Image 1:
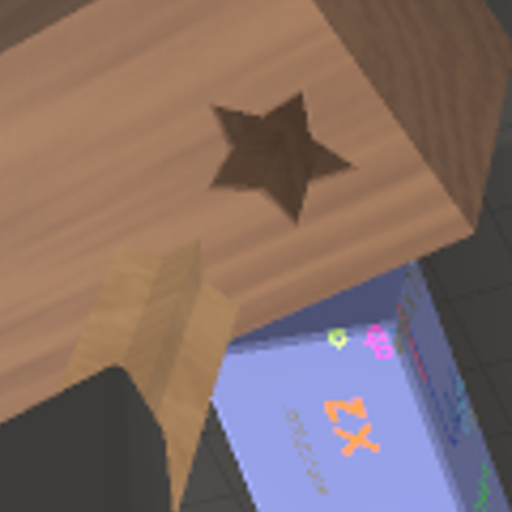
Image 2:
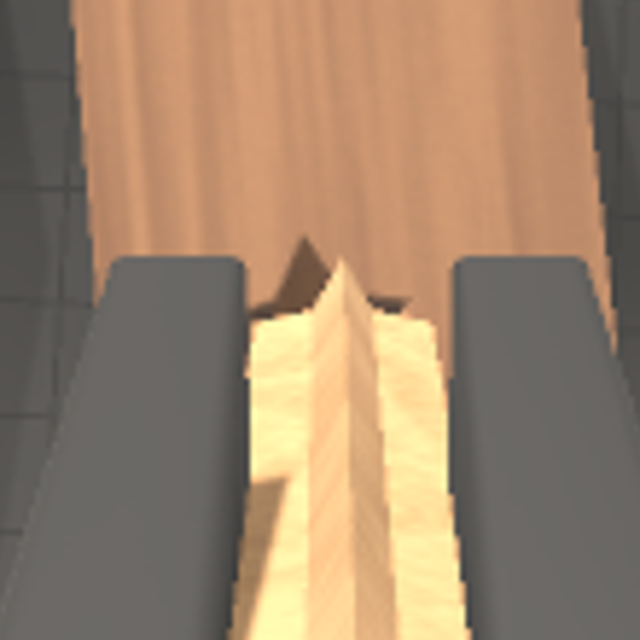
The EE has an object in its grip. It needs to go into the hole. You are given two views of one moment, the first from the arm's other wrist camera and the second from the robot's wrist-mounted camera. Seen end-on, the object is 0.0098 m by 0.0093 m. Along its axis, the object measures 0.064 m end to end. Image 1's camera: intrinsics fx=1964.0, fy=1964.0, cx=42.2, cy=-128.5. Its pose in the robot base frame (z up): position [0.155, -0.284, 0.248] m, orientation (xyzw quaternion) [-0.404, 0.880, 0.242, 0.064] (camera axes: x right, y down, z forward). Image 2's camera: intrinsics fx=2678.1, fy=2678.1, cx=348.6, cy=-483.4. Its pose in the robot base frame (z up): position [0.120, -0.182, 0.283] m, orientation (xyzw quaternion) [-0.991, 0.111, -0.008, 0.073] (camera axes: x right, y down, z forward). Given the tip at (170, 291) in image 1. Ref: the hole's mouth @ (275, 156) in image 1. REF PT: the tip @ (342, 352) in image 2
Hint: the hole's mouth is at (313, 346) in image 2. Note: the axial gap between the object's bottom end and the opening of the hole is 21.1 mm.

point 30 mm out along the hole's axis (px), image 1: (186, 374)
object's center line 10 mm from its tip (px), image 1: (142, 368)
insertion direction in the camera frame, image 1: [0.31, -0.37, 0.88]
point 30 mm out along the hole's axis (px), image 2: (306, 438)
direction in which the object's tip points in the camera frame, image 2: [-0.01, 0.07, 1.00]
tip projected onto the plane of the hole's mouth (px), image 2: (343, 298)
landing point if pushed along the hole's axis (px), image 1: (234, 148)
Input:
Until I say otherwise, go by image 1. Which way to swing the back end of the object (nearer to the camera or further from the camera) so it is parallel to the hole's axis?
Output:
further
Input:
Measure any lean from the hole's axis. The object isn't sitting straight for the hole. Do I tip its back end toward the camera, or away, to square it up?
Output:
Away
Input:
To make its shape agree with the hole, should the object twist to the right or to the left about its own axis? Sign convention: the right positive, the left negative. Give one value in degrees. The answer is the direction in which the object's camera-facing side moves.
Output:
-6
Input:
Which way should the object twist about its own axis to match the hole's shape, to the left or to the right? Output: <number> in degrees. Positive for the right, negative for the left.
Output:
-6
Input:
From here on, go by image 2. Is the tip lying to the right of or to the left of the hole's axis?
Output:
right
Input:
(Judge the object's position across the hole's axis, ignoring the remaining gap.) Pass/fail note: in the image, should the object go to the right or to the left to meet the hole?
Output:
To the left
